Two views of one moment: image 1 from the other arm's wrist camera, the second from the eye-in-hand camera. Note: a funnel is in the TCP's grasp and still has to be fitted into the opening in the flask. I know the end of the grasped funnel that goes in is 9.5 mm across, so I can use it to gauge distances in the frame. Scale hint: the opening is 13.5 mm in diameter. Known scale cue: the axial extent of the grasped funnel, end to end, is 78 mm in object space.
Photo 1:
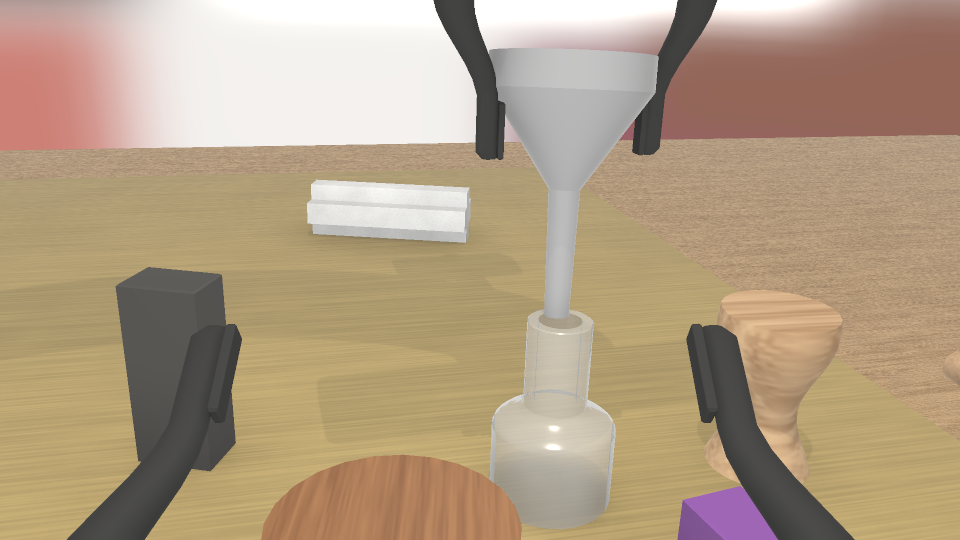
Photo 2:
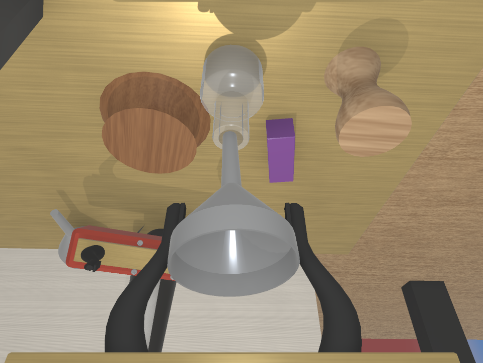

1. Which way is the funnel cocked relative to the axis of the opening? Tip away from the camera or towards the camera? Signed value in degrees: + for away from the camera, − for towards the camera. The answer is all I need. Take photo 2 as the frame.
7

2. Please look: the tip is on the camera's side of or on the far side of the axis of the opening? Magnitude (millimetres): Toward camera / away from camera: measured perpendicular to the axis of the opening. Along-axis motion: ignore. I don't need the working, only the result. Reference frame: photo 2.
Camera's side, 2.2 mm

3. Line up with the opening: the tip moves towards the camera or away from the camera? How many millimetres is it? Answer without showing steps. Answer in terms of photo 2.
Away, 2.2 mm

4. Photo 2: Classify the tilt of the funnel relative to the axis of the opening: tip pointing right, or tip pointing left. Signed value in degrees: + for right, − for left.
-2
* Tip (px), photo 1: (556, 315)
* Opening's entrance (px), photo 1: (560, 320)
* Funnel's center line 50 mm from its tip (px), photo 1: (566, 152)
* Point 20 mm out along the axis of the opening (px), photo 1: (564, 258)
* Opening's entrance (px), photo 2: (230, 138)
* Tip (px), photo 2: (229, 136)
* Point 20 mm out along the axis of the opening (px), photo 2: (230, 166)
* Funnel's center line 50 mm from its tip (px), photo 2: (232, 208)
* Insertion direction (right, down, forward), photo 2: [0.00, -0.79, 0.61]
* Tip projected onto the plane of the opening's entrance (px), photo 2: (229, 135)
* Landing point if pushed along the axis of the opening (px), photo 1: (556, 317)
